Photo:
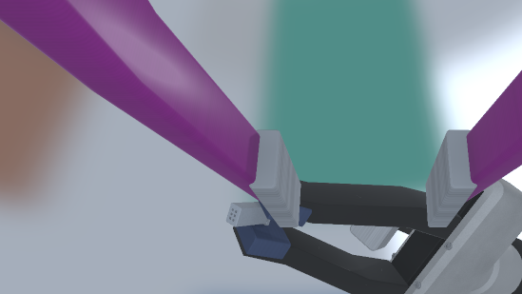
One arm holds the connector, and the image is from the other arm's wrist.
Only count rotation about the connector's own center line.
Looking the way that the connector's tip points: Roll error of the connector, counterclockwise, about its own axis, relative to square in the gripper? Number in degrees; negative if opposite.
-14
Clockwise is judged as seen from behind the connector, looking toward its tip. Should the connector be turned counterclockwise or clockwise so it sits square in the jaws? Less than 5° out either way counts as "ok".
counterclockwise
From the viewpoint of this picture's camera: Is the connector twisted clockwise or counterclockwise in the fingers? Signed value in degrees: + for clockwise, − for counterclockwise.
-14
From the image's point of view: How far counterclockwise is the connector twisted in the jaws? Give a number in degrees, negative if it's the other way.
14
